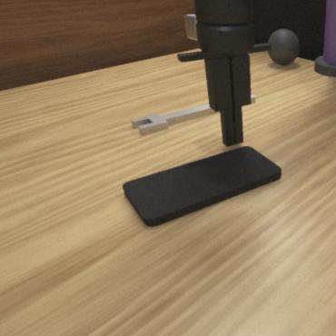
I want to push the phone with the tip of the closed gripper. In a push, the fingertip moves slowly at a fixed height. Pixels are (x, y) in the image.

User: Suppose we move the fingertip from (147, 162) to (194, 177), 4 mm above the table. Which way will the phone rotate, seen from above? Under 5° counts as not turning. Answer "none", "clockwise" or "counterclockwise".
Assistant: none
